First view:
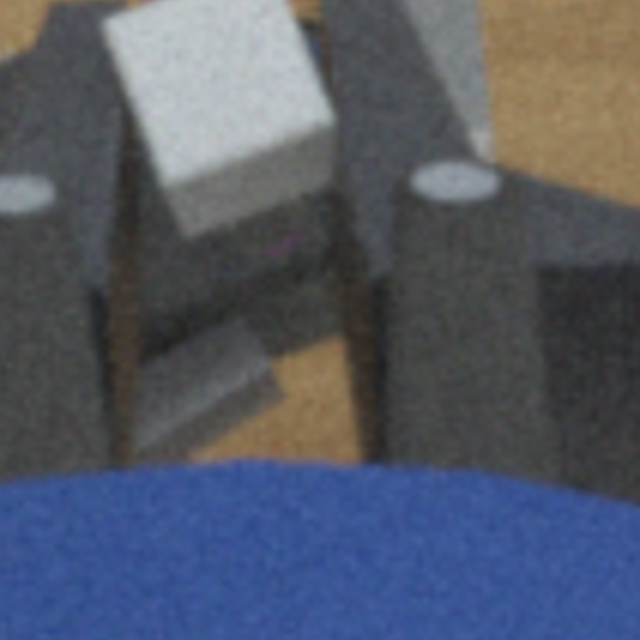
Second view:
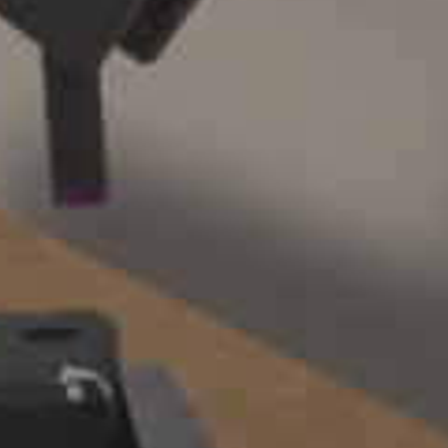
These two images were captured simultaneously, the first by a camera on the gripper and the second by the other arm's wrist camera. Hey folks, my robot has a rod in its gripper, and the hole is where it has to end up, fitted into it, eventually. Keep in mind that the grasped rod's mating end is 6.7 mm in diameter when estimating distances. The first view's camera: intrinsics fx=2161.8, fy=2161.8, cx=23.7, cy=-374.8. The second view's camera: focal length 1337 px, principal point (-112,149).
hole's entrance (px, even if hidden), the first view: (259,201)
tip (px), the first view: (264,212)
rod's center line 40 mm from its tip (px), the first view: (220,83)
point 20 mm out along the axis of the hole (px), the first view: (259,146)
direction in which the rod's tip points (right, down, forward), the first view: [0.17, 0.45, 0.88]
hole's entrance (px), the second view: (51,333)
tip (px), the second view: (80,201)
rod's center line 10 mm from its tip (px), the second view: (74,118)
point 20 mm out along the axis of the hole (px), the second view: (43,170)
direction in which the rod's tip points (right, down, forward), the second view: [0.10, 0.98, 0.16]
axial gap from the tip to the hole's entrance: 16 mm
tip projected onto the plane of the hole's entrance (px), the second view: (87,335)
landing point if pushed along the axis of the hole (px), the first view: (264,253)
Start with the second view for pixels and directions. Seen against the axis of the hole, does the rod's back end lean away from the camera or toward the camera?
toward
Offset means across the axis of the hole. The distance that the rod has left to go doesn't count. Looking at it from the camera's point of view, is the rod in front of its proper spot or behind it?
front
